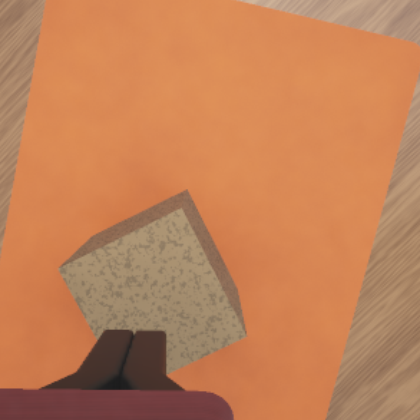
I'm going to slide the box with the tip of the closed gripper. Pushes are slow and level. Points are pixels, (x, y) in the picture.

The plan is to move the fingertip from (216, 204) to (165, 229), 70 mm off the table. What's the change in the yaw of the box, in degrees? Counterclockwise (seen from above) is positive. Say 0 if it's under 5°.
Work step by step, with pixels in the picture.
In the picture, it goes mostly left.
The center of mass is at (160, 280). Projected to the push's height, it's at (154, 298).
The push's line passes above the center of mass.
Pushing left, above the center of mass, turns it counterclockwise.
Answer: 19
